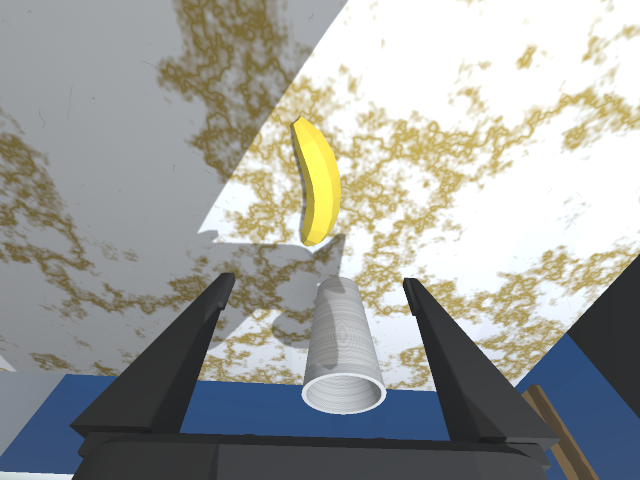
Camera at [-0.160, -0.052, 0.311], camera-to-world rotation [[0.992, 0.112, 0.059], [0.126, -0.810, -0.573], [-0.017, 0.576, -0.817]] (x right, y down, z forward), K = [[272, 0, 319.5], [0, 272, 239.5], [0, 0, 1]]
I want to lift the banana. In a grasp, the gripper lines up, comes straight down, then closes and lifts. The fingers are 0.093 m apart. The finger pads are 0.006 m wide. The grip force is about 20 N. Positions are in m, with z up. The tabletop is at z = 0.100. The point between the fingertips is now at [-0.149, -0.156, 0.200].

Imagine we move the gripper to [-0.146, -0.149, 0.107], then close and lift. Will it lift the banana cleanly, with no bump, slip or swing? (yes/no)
yes
